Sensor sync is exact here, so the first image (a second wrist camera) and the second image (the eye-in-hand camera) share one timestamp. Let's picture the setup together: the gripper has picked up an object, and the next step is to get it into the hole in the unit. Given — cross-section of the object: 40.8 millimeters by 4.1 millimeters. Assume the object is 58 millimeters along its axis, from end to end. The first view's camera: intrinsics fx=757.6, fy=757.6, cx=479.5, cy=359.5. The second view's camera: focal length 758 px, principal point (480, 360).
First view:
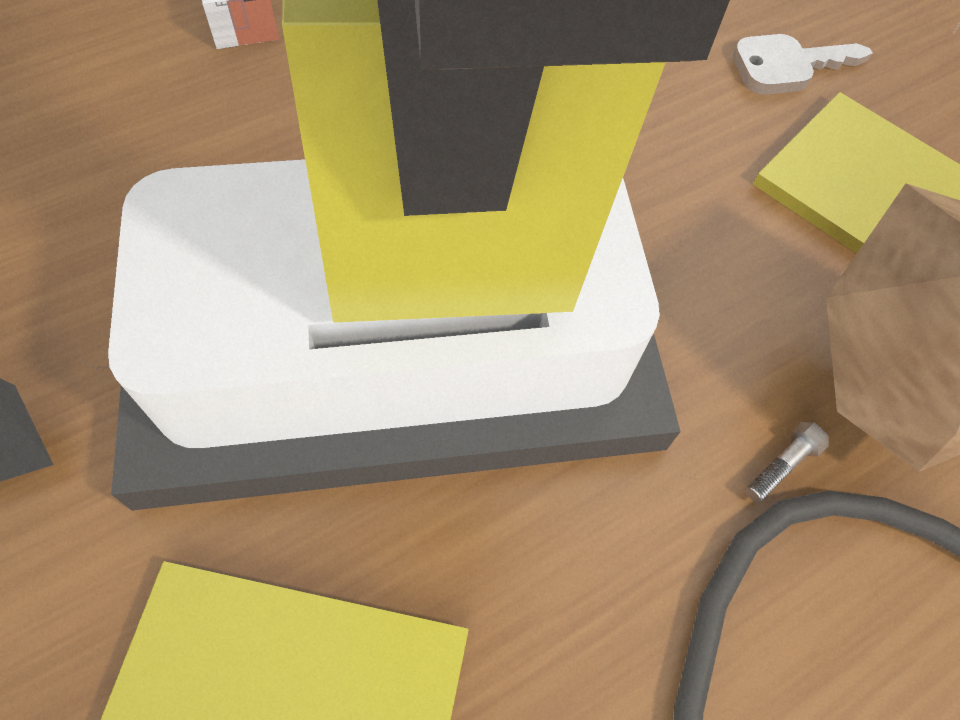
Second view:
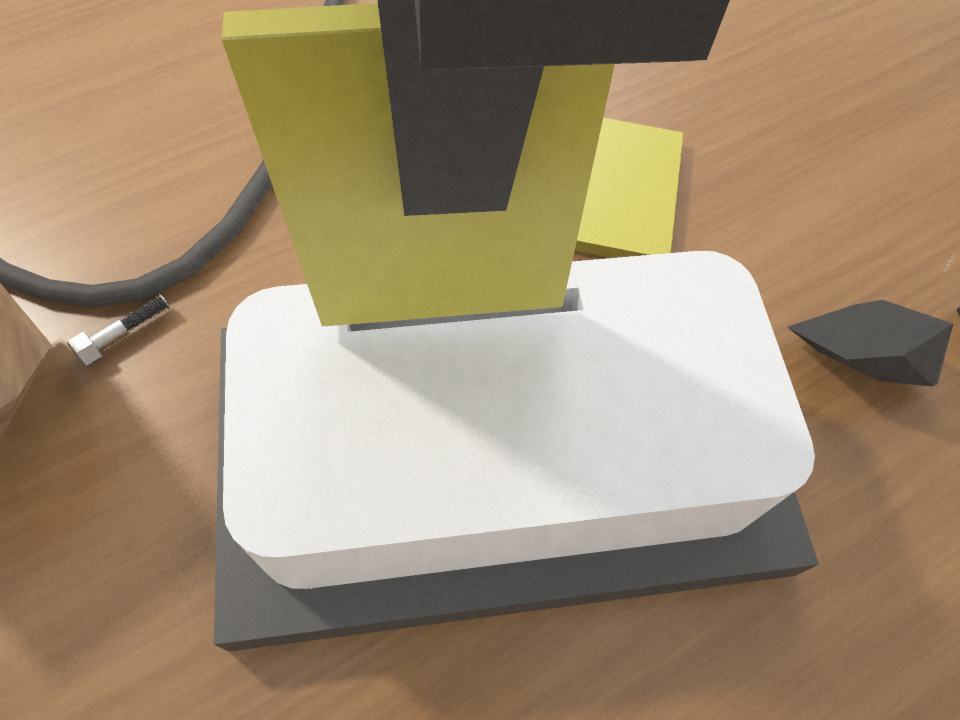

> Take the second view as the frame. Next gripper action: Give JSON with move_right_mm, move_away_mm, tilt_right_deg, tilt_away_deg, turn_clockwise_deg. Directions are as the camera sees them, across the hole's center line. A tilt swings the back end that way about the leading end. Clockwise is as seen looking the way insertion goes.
{"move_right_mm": 4.1, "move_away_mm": 1.9, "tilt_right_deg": 2, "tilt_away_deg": 0, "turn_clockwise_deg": -2}
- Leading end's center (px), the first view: (454, 307)
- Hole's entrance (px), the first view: (429, 326)
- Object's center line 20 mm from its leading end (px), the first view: (461, 236)
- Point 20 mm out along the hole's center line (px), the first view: (428, 259)
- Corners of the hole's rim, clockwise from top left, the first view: (308, 325), (544, 303), (549, 327), (309, 349)
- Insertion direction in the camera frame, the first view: [-0.05, 0.46, 0.89]
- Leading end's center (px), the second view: (442, 307)
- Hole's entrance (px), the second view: (466, 309)
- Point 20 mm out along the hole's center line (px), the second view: (470, 241)
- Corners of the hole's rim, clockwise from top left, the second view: (346, 308), (578, 287), (583, 310), (347, 331)
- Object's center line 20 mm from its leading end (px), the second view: (438, 236)
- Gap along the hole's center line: 3.4 mm
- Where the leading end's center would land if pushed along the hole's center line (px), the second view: (442, 317)
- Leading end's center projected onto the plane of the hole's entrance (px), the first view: (453, 317)

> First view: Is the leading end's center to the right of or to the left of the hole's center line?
Right
